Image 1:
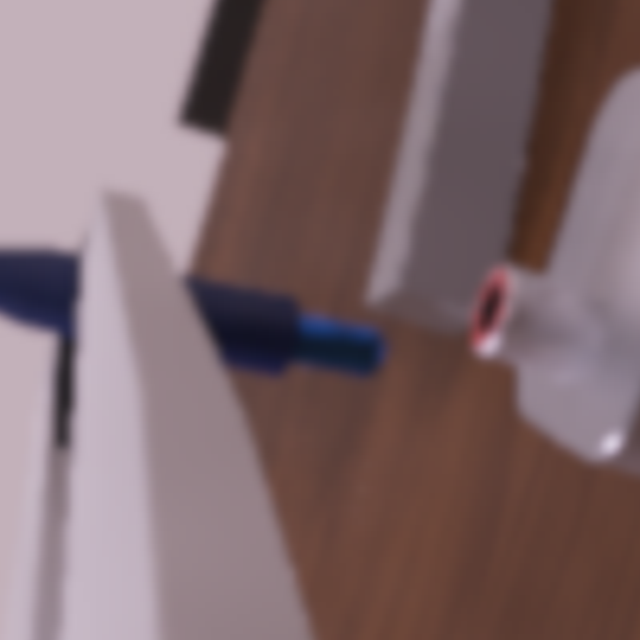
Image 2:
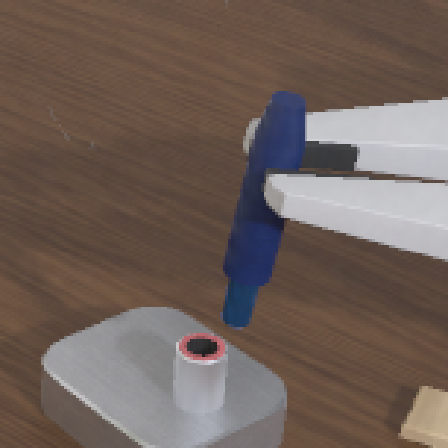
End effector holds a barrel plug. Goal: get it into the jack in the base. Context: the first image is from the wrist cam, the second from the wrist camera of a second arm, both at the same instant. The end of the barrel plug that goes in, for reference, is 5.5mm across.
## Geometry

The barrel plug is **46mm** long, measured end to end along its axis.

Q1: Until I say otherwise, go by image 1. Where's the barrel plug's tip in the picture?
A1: (379, 354)
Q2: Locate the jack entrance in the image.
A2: (490, 308)
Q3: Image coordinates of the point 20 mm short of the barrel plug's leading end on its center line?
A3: (206, 321)
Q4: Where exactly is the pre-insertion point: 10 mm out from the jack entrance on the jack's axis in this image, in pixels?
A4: (409, 282)
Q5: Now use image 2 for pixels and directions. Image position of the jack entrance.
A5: (202, 346)
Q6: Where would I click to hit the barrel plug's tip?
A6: (234, 322)
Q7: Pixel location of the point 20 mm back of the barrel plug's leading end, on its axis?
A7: (257, 229)
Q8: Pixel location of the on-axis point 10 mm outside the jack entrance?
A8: (205, 302)
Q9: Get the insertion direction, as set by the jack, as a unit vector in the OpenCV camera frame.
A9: [-0.06, 0.81, 0.58]
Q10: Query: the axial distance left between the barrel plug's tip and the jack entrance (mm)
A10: 10.4 mm
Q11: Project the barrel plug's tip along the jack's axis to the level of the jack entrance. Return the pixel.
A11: (230, 369)
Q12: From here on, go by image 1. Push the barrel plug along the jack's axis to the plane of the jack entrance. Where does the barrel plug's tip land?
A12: (463, 381)
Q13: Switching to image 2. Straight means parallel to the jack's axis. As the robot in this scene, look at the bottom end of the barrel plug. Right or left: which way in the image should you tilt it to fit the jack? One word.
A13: right
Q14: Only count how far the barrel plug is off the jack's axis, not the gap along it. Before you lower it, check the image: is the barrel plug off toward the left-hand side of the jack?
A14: No
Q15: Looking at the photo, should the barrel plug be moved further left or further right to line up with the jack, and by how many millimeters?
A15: Further left, 5.6 mm
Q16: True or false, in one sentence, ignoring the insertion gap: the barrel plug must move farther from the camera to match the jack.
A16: True, it must move farther from the camera.
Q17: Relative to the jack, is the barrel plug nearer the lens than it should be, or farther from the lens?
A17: Nearer
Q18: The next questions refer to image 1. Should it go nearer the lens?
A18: Yes
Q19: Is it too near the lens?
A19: No
